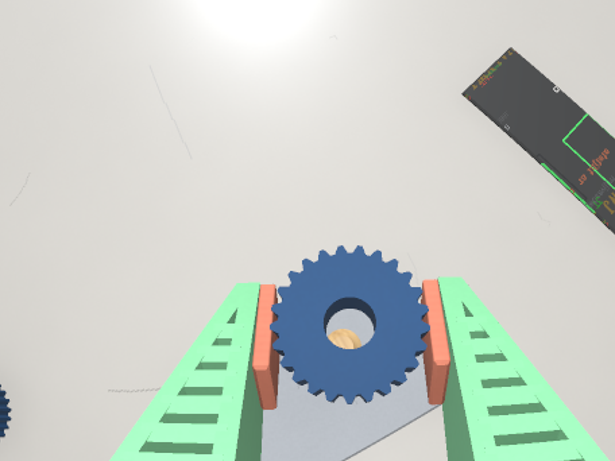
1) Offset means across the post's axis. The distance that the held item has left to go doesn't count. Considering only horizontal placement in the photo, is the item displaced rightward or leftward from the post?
It's displaced rightward.

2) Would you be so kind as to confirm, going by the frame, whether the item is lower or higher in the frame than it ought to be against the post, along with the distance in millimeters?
Higher, 2 mm

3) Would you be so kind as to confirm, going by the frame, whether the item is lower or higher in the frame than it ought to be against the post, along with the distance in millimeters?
Higher, 2 mm
